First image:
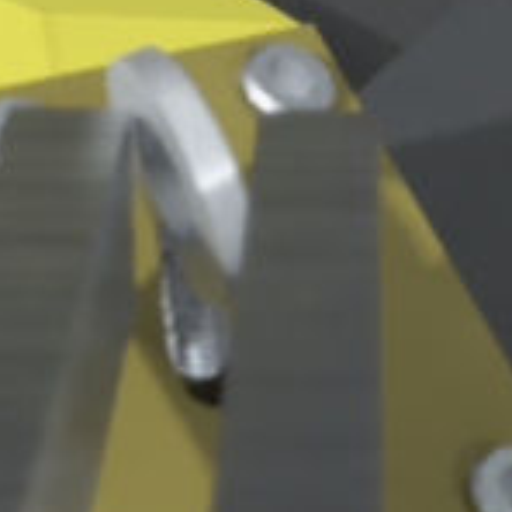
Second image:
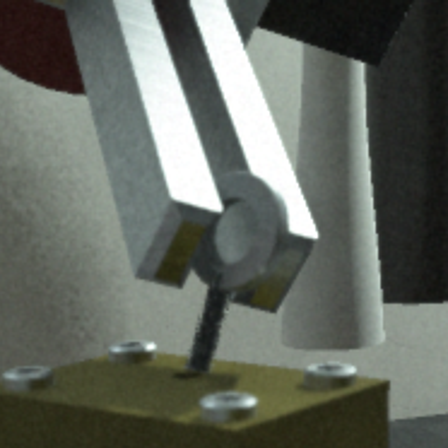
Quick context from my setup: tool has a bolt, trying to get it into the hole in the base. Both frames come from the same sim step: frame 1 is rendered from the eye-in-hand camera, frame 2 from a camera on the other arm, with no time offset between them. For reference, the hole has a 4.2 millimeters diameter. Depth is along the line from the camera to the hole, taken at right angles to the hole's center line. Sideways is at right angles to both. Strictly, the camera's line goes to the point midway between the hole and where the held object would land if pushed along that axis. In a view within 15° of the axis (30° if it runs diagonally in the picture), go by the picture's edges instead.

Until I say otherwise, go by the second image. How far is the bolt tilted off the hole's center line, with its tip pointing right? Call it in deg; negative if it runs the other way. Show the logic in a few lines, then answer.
Tip at (197, 371)
20 mm back along its center line: (238, 223)
If it were straight, that would be at (192, 219)
The difference has a component of 46.1 px right
At about 7.65 px/mm, that's 46.1 / 7.65 = 6.0 mm
Its tail end leans asin(6.0 / 20) = 17° that way, so its tip points left
Answer: -17

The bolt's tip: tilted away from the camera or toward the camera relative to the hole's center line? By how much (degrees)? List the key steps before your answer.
If it were straight, the bolt would be seen about 79° from end-on
It's seen about 85° from end-on
Its tail end leans 85 - 79 = 6° away from the camera, so its tip points toward the camera
Answer: Toward, 6°
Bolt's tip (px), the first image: (200, 352)
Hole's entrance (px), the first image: (211, 379)
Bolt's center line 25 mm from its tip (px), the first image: (177, 108)
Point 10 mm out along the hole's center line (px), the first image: (256, 298)
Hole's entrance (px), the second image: (186, 375)
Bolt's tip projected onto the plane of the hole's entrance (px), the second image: (197, 376)
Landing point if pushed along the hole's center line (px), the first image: (196, 358)
